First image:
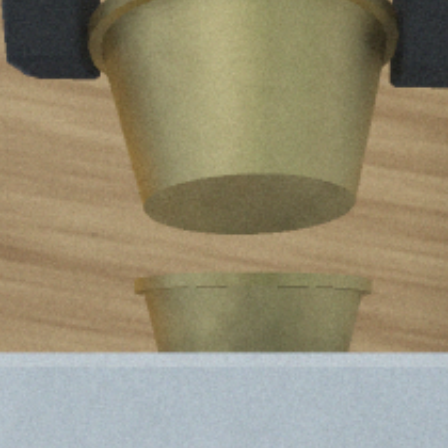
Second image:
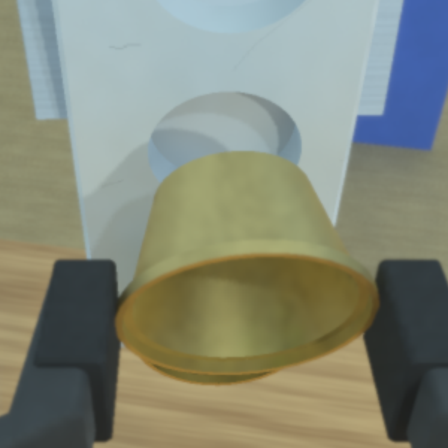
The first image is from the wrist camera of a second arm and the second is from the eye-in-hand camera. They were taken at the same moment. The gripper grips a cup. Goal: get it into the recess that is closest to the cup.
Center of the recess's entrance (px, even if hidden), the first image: (249, 360)
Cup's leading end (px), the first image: (249, 206)
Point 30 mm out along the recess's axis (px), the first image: (249, 125)
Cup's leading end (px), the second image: (232, 200)
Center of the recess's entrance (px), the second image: (224, 153)
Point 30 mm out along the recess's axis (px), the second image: (236, 278)
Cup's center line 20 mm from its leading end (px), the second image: (245, 310)
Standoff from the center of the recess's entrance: 18.9 mm
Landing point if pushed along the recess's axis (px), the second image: (225, 127)
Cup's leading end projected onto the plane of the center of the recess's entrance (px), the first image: (249, 359)
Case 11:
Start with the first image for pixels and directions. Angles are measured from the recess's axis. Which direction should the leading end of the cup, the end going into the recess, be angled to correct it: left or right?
left
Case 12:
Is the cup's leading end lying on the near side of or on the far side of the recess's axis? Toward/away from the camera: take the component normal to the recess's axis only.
Near side
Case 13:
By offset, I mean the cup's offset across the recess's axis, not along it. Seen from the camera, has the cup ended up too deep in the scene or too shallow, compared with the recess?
Too shallow
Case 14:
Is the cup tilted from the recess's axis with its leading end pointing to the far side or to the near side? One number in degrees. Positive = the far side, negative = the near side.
-9
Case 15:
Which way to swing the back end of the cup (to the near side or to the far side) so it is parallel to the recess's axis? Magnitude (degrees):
Near side, 9°
